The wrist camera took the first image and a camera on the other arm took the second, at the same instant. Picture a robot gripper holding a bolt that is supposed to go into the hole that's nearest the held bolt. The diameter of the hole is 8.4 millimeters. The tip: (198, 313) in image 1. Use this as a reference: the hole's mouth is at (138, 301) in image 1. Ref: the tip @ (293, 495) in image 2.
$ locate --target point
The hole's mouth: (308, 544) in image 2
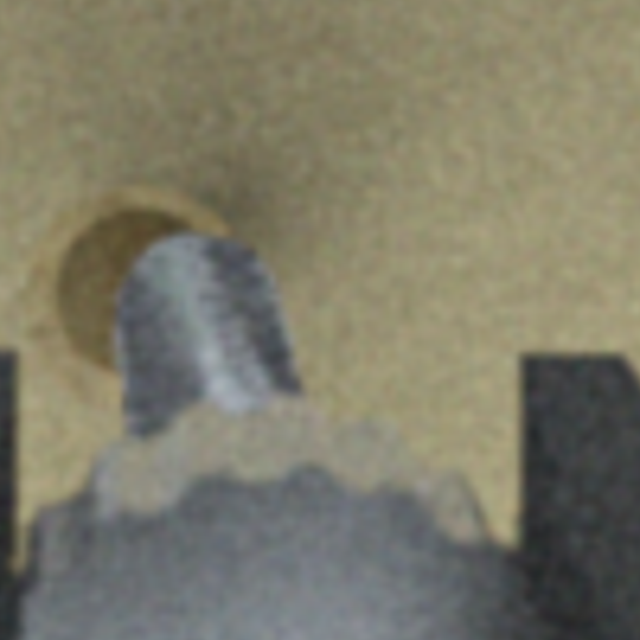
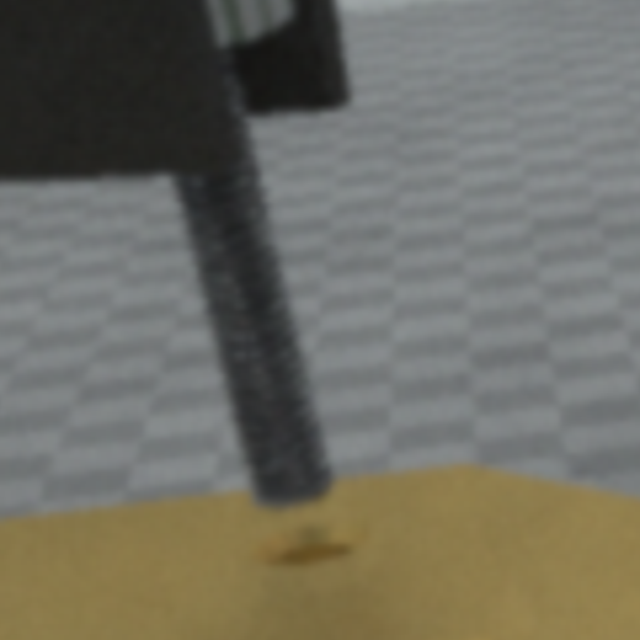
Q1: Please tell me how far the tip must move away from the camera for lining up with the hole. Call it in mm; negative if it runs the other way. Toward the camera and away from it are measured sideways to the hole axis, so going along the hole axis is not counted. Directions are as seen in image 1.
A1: 1.5
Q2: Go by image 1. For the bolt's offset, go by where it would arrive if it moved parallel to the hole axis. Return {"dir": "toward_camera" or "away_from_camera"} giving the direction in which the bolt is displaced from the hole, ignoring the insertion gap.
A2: {"dir": "toward_camera"}
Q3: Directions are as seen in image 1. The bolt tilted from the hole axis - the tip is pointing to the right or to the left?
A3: Left
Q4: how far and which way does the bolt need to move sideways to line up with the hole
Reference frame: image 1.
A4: 2.9 mm left
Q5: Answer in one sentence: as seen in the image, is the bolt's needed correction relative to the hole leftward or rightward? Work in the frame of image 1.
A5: Its needed correction is leftward.
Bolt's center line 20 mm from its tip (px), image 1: (222, 454)
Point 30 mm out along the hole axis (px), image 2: (246, 229)
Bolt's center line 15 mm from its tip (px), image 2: (256, 340)
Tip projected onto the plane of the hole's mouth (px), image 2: (306, 556)
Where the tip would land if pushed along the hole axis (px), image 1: (201, 278)
